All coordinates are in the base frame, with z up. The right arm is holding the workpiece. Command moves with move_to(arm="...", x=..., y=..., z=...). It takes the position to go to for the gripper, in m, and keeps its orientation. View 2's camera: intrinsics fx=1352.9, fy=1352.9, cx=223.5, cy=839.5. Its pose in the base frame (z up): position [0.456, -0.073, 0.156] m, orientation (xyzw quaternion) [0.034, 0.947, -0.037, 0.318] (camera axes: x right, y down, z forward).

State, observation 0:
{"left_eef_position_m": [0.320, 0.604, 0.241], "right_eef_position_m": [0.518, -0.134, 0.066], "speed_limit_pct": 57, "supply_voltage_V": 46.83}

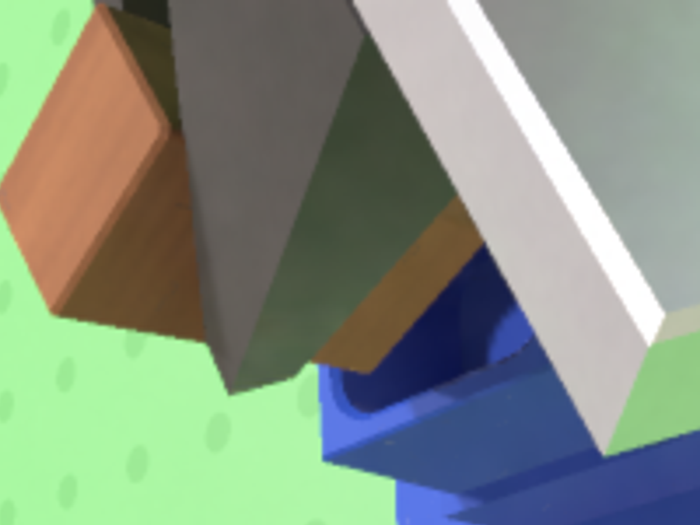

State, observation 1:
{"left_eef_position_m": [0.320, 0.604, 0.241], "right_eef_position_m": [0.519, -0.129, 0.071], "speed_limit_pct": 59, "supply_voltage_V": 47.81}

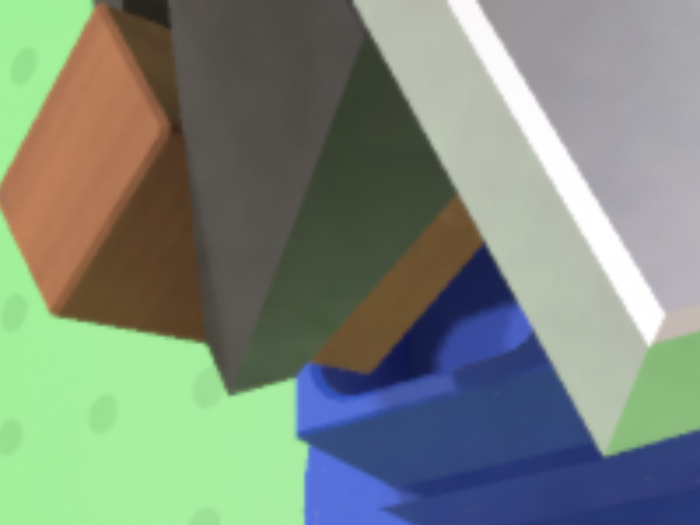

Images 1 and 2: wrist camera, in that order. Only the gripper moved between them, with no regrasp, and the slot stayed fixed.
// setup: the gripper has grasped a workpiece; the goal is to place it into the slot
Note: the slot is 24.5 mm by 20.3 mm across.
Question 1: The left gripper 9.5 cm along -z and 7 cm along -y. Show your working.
Now at [0.320, 0.604, 0.241]
Move by [0.000, -0.070, -0.095]
x: 0.320 + 0.000 = 0.320
y: 0.604 - 0.070 = 0.534
z: 0.241 - 0.095 = 0.146
Answer: move_to(arm="left", x=0.320, y=0.534, z=0.146)
